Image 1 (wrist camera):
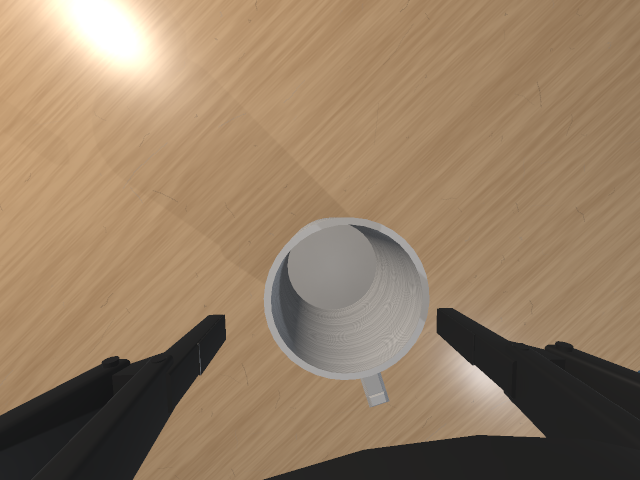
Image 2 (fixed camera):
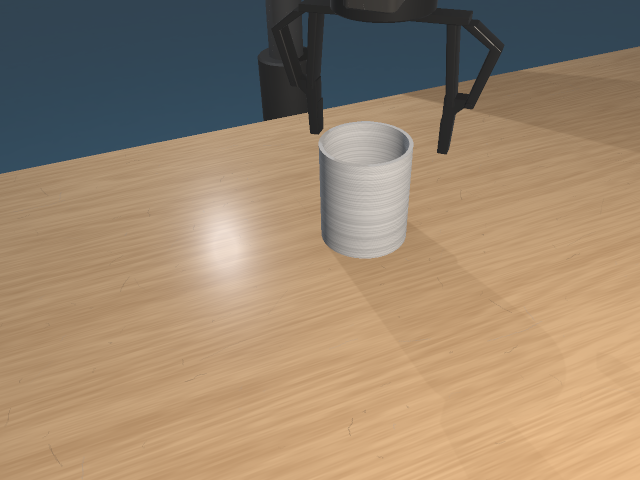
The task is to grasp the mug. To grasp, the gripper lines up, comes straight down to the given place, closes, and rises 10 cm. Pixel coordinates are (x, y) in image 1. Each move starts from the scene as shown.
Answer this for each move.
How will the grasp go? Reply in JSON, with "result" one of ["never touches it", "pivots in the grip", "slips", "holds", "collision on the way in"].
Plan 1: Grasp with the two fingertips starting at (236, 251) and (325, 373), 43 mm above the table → {"result": "slips"}
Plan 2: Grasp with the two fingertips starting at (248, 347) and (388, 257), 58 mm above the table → {"result": "collision on the way in"}
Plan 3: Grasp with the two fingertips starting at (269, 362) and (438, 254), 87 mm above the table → {"result": "holds"}
